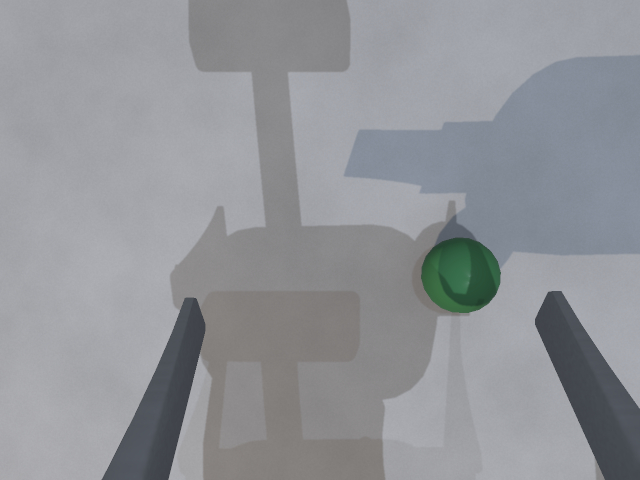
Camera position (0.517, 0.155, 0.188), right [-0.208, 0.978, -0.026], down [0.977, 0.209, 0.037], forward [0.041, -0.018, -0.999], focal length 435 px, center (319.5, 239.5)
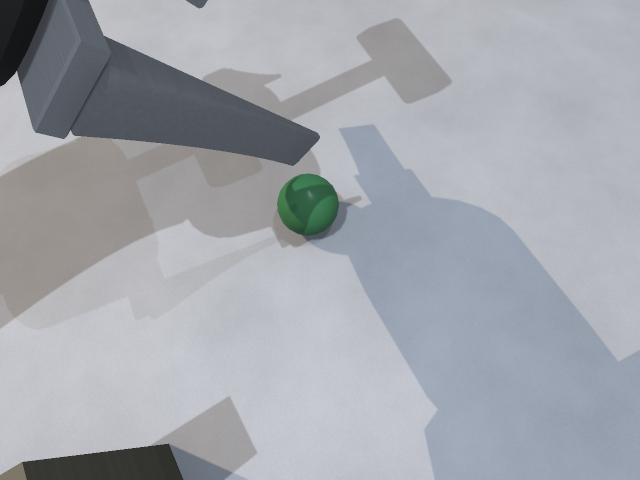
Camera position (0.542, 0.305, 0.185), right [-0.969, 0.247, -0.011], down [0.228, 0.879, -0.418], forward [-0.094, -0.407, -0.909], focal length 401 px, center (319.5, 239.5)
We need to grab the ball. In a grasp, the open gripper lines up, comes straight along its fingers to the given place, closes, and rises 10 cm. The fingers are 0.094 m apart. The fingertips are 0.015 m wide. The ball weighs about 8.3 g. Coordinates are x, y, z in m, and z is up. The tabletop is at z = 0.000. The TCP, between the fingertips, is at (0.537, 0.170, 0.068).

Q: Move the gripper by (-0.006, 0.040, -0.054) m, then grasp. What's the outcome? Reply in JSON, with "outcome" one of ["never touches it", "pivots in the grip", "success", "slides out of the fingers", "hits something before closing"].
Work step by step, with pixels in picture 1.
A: Open fingertips: (340, 290) and (577, 286)
Their height above the table: 0.014 m
Way in: clear.
The fingers overlap it by 0.012 m from their tips.
Width at the pads: 0.028 m
Once gripped, the pads press on it about 15° from head-on.
Weight: about 8.3 g
Center of mass: (459, 275)
The pads can hold that.
Answer: {"outcome": "success"}
